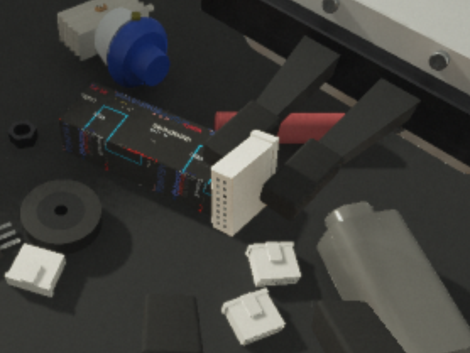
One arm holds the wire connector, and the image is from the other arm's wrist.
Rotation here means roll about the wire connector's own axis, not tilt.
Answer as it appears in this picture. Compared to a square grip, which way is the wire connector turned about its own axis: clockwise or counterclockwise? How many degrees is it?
Counterclockwise, 15 degrees

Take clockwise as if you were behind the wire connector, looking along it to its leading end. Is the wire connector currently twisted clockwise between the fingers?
Yes

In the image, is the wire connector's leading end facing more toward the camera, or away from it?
Toward

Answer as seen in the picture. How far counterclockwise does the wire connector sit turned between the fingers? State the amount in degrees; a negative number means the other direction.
+15
